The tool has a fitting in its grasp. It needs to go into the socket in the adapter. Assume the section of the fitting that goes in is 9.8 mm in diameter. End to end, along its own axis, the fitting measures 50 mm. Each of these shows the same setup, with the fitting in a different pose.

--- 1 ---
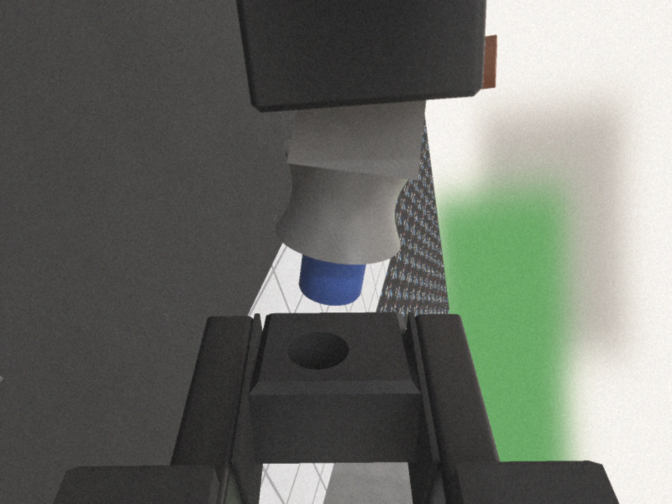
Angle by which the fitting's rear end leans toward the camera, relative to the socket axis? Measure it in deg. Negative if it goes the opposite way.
0

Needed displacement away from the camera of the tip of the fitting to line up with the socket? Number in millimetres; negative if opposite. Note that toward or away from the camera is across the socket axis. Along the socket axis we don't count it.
+1.6
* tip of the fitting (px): (329, 289)
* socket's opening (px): (318, 349)

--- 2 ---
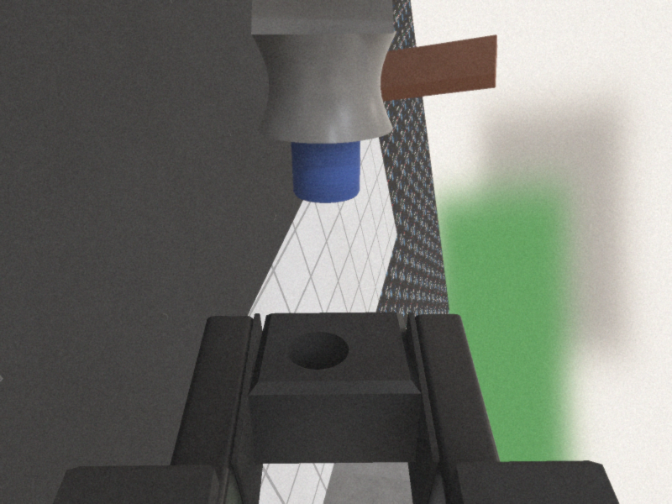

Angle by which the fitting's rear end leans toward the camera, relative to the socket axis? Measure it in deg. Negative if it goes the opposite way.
0

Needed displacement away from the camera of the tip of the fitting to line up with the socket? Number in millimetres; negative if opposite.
-0.9
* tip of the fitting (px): (326, 192)
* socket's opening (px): (318, 349)

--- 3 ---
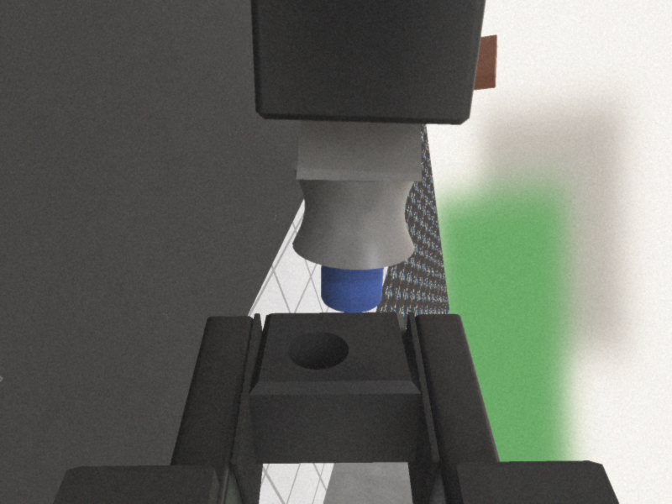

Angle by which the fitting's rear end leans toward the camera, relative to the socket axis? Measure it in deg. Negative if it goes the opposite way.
-3

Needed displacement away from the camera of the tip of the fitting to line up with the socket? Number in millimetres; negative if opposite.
-0.1
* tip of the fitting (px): (351, 298)
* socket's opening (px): (318, 349)

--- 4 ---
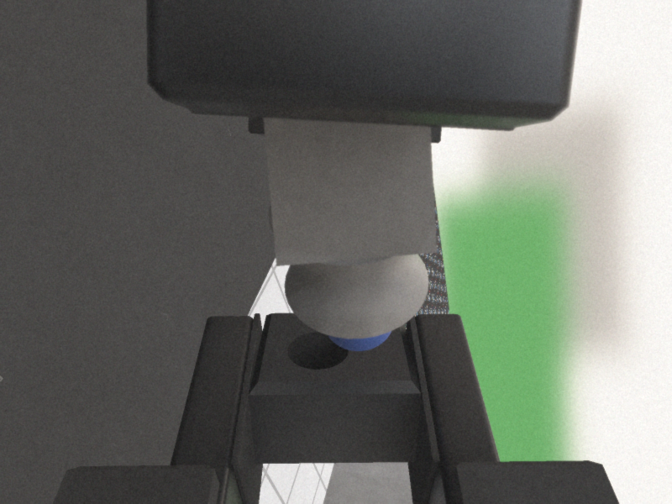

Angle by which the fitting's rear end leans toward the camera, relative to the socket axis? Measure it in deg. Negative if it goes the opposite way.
+19

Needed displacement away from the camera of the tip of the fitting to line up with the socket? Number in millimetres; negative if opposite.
+9.1
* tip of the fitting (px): (358, 323)
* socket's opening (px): (318, 349)

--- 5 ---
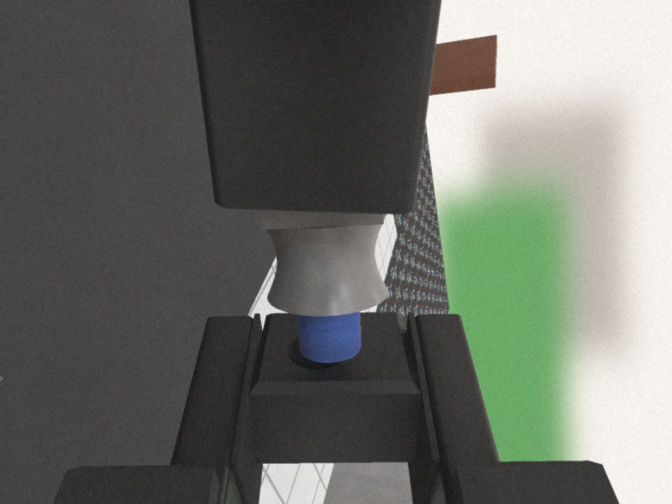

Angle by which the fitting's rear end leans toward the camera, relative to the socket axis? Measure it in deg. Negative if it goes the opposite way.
-11

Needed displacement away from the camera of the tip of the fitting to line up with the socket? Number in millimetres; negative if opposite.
+4.1
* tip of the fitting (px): (330, 348)
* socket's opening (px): (318, 349)

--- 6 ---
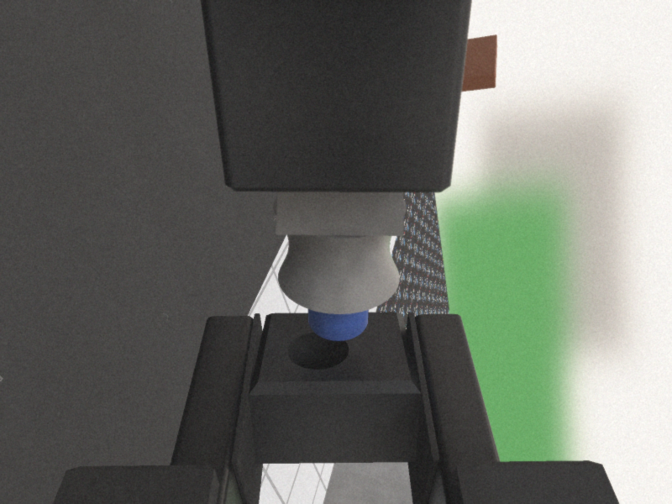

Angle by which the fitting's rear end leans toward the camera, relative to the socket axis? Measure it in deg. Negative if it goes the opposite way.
+8

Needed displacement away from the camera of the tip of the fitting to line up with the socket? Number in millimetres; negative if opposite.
+0.1
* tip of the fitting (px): (338, 321)
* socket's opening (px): (318, 349)

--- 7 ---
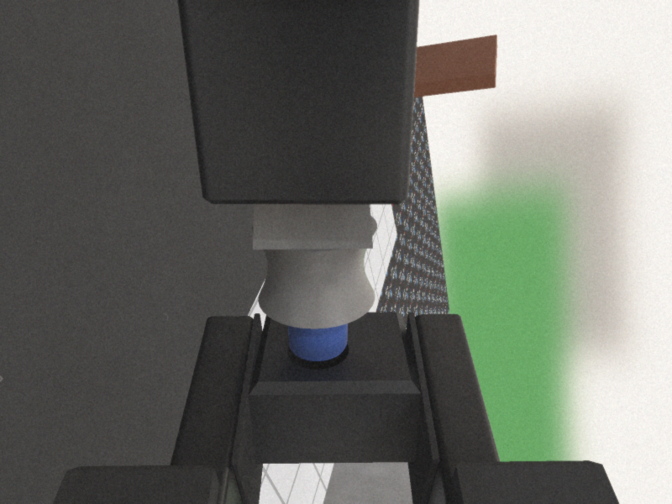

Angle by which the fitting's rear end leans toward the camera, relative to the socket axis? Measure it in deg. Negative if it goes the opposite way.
0

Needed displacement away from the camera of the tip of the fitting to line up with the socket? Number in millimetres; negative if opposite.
0.0
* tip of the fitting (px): (318, 343)
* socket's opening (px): (318, 349)

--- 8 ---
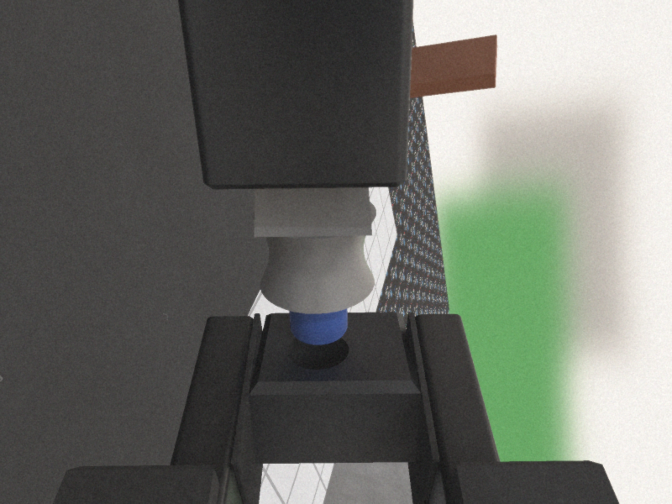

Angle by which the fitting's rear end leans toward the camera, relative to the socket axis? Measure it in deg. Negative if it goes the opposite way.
+2

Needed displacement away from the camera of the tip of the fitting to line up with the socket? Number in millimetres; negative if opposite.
-2.6
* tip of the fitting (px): (319, 327)
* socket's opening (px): (318, 349)
